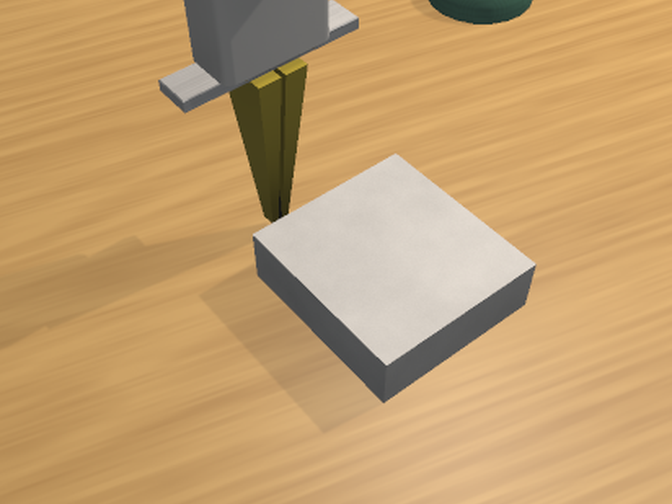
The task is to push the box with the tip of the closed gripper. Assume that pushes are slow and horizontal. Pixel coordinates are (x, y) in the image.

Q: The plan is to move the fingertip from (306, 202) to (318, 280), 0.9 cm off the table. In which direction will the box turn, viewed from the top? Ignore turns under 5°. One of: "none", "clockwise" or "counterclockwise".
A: counterclockwise

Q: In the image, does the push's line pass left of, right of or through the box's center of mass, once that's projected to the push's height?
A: Left of it

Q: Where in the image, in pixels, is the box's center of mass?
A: (390, 269)

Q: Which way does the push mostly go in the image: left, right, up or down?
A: down
